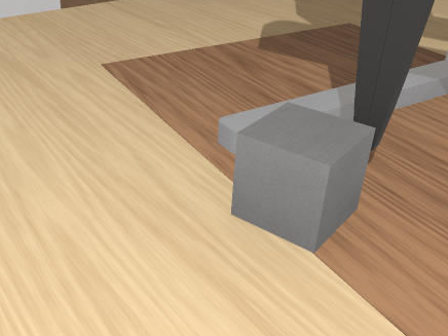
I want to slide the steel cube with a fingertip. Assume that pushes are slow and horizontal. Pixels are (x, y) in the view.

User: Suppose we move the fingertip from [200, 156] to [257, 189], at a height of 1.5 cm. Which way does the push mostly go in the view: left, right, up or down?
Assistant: right

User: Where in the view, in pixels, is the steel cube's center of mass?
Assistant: [300, 172]

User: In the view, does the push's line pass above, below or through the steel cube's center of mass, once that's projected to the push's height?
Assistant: Below it

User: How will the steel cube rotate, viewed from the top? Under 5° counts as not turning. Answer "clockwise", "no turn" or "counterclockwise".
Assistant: counterclockwise
